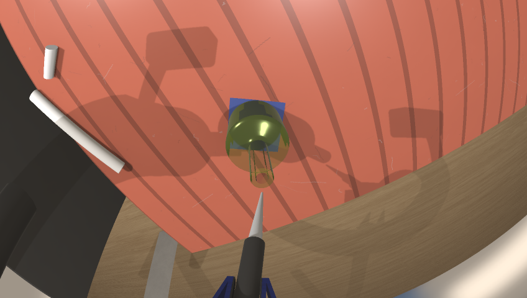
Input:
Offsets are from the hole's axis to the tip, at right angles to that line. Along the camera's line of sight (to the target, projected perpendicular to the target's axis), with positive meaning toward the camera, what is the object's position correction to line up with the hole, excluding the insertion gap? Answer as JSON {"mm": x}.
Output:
{"mm": 7.6}
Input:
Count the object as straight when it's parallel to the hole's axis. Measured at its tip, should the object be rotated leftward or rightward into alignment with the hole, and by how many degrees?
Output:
Leftward, 9.4°
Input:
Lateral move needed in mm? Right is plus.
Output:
1.1 mm
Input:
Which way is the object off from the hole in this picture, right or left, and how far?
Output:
Left, 1.1 mm
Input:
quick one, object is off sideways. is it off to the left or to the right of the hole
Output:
to the left
